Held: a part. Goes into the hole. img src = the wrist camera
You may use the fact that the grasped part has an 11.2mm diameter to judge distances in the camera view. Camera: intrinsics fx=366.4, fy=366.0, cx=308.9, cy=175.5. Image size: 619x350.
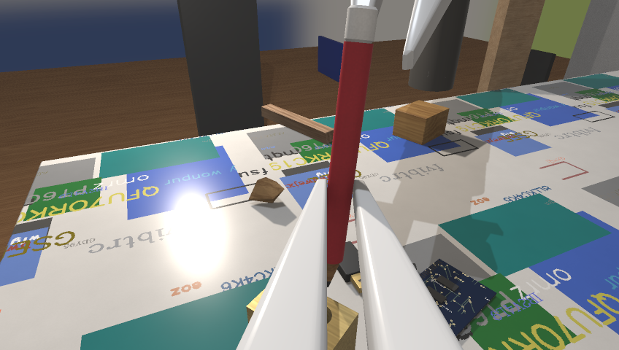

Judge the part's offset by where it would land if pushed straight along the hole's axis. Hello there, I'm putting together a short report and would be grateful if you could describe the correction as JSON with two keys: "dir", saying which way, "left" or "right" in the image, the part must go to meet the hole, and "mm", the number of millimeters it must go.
{"dir": "left", "mm": 3.6}
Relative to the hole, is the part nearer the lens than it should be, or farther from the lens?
Farther
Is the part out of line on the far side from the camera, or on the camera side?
On the far side from the camera, 15.3 mm.
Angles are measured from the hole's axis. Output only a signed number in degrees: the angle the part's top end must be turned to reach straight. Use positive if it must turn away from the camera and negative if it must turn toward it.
-9.6
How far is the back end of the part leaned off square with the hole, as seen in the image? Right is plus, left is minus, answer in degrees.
4.4°
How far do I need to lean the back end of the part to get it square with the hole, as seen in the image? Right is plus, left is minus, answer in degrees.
-4.4°
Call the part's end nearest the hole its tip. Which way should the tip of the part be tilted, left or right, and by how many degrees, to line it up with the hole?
Right, 4.4 degrees
